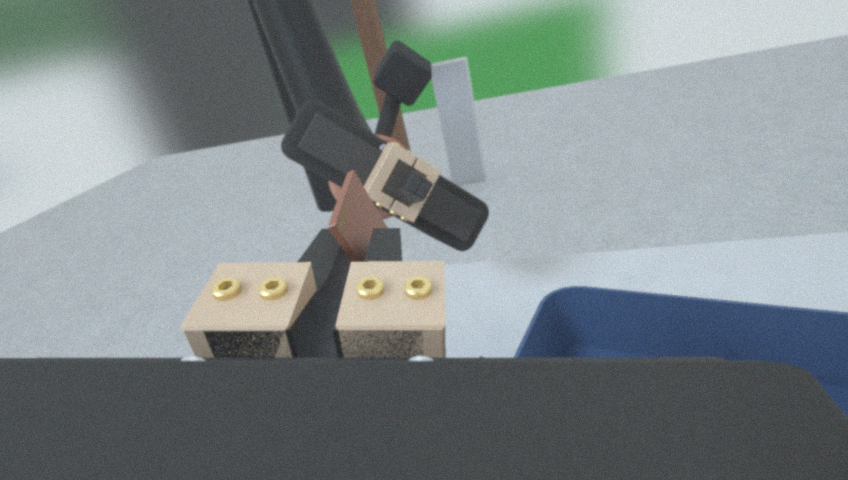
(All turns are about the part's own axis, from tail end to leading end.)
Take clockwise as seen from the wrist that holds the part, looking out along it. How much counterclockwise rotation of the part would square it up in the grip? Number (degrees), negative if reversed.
-24
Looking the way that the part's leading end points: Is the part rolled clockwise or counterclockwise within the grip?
Counterclockwise
